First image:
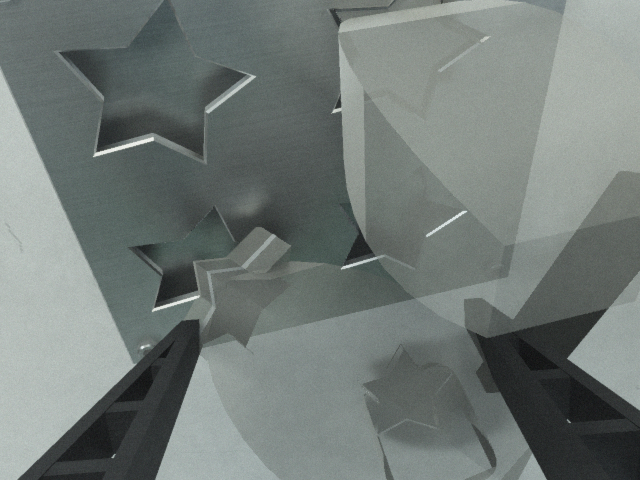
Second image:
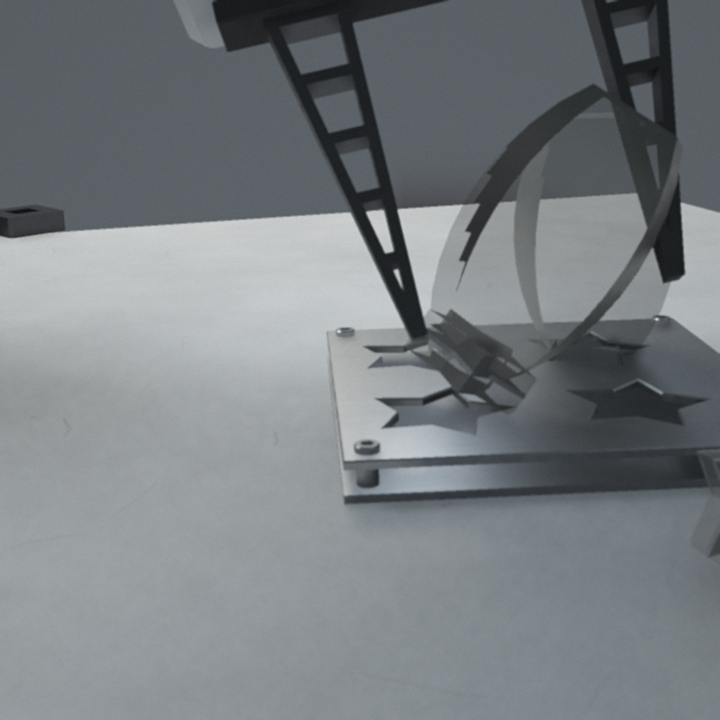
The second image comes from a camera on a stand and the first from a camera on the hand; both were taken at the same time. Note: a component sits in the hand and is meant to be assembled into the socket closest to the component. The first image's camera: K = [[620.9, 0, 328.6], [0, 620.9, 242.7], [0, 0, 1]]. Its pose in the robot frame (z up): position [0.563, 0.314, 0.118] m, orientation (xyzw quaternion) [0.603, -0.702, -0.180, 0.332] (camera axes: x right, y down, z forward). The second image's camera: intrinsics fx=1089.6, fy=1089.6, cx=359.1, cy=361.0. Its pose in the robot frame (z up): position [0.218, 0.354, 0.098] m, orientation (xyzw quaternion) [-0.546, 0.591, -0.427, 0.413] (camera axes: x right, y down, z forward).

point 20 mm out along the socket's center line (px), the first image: (214, 331)
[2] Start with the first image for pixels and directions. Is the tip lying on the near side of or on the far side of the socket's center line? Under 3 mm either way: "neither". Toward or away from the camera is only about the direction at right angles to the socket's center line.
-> neither
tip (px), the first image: (226, 285)
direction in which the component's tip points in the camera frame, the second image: [-0.54, 0.81, 0.24]
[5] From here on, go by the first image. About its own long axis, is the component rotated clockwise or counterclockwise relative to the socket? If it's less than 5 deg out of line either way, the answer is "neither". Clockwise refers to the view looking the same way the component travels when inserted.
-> clockwise
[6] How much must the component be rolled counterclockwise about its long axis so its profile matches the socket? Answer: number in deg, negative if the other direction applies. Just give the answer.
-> 28
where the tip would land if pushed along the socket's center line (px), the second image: (457, 408)
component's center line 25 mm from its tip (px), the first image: (306, 343)
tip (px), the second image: (457, 376)
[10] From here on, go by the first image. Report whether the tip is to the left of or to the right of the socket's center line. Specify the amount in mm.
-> 4.2 mm right
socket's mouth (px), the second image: (439, 410)
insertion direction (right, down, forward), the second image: [0.02, 0.96, 0.29]
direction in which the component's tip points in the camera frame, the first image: [-0.75, -0.45, 0.49]
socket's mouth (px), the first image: (204, 267)
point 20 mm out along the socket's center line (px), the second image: (439, 328)
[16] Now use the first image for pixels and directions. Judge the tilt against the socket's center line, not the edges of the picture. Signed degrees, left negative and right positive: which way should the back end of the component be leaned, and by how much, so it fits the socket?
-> -34°
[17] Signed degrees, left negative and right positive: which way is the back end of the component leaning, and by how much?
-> +34°
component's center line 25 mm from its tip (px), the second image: (518, 289)
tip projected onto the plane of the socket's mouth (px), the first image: (222, 261)
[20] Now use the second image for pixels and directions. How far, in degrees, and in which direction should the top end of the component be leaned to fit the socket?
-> 34° to the left
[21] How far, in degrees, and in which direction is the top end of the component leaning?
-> 34° to the right
